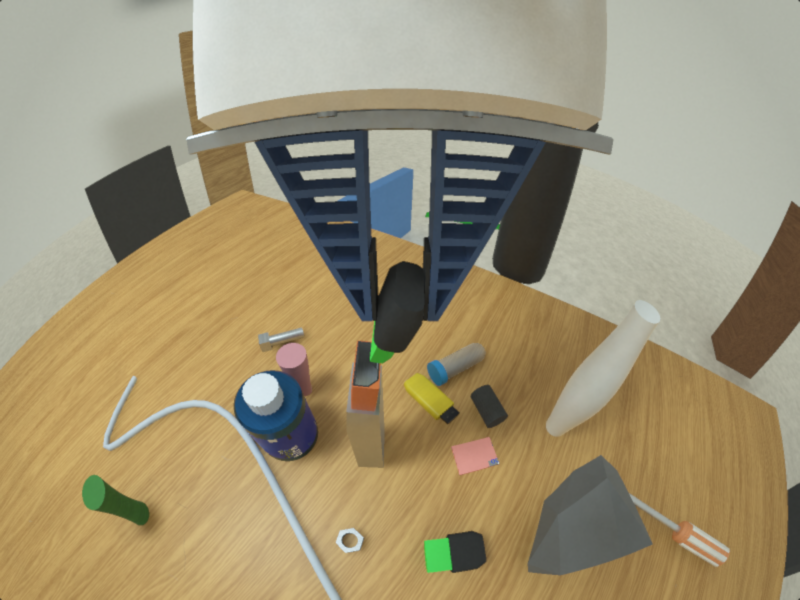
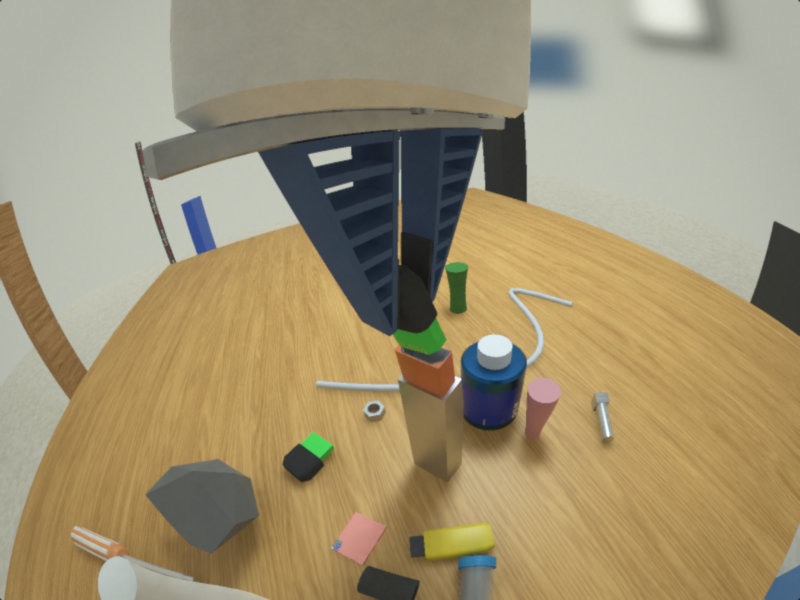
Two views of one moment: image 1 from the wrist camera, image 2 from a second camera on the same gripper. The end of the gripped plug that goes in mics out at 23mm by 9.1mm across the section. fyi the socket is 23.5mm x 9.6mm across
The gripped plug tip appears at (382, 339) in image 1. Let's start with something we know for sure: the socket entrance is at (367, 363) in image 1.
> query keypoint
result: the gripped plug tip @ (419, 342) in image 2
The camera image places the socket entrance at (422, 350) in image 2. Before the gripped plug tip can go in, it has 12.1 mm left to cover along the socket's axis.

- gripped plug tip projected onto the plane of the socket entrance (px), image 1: (379, 356)

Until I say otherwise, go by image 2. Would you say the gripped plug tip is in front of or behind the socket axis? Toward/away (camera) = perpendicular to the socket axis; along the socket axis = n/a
in front
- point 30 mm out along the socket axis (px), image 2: (411, 300)
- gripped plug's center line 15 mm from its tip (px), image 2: (405, 318)
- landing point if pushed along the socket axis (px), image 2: (424, 361)

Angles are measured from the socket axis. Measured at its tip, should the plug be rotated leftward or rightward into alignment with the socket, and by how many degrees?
Leftward, 13°

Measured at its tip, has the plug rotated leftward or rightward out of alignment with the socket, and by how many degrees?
Rightward, 13°
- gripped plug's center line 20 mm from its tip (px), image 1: (395, 314)
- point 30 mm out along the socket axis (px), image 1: (372, 318)

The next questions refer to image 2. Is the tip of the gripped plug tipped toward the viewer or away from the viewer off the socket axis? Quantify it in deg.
0°

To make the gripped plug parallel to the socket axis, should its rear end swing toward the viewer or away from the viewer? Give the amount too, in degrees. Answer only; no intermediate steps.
0°
